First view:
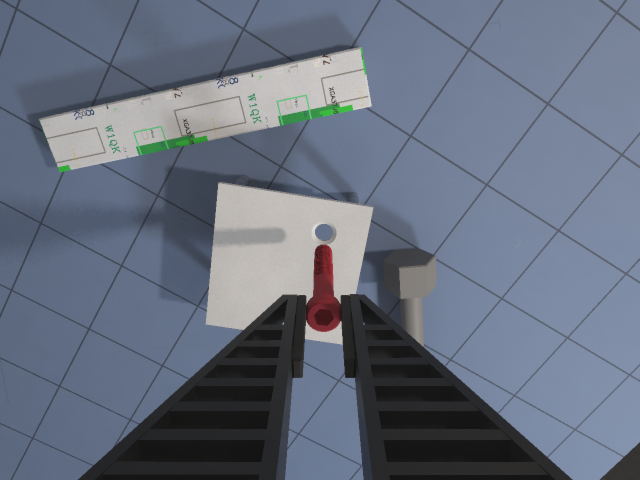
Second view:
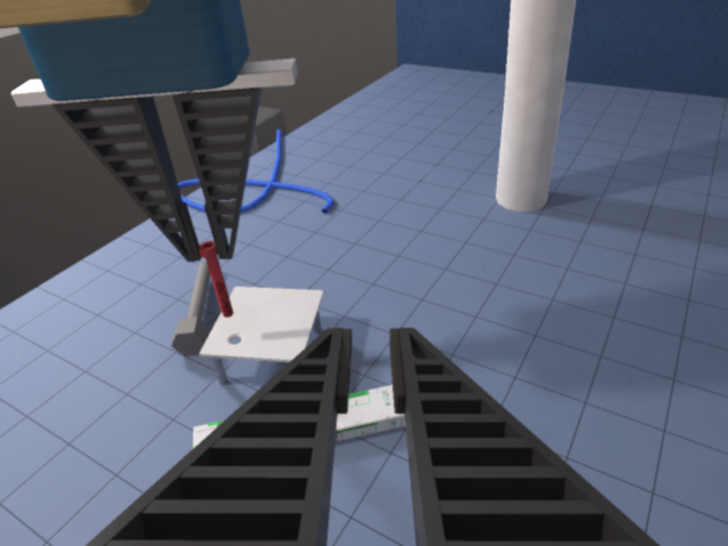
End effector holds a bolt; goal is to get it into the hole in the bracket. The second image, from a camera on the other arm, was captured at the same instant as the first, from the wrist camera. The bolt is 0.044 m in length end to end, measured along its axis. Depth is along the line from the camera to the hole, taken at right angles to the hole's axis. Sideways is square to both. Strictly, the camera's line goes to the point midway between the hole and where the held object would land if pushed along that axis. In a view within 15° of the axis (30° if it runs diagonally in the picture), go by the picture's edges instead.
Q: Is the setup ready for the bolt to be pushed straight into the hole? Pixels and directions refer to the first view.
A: Yes. It's lined up and straight, so guide it straight in.
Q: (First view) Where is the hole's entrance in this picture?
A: [323, 233]
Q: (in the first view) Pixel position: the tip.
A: [323, 252]
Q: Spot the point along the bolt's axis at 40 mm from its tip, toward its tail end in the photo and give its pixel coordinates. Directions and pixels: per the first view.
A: [323, 309]
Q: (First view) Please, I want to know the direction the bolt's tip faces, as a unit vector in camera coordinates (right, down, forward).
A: [0.01, -0.36, 0.93]
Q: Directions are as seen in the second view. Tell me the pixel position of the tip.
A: [228, 314]
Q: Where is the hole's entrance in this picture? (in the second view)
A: [235, 339]
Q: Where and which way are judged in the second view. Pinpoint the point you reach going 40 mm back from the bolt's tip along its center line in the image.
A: [209, 252]
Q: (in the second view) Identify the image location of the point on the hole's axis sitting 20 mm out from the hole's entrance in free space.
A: [227, 311]
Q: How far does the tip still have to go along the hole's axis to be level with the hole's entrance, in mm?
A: 18 mm
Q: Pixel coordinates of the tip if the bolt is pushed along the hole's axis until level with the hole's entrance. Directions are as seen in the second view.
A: [235, 339]
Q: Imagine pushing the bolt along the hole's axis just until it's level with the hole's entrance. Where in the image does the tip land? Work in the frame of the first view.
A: [323, 233]
